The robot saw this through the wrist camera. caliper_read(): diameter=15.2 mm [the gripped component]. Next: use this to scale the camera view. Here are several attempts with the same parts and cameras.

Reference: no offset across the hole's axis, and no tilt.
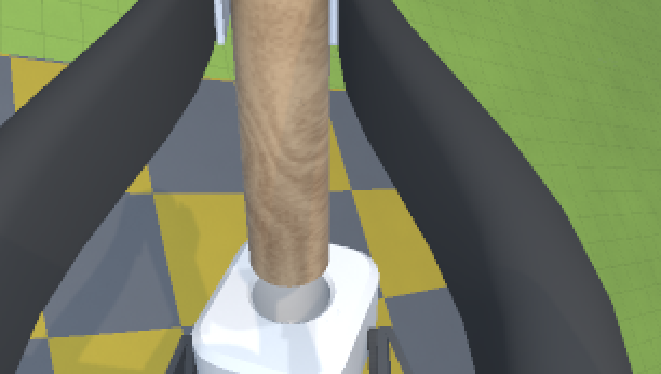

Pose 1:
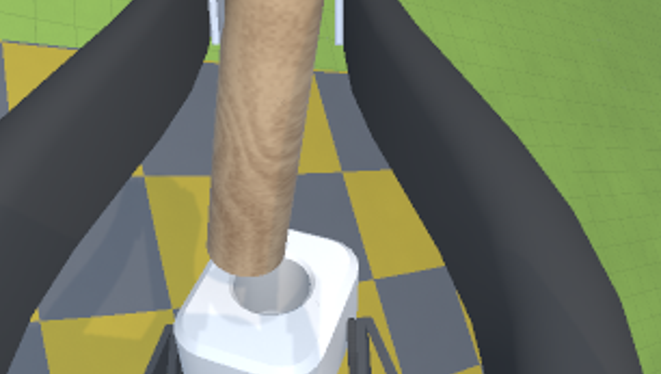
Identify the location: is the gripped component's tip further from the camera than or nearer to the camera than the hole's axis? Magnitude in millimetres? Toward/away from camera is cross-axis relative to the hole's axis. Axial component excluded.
nearer, 0.1 mm
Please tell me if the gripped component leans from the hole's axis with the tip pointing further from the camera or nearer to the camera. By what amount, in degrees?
further, 1°
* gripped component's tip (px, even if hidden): (245, 253)
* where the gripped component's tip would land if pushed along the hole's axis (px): (248, 283)
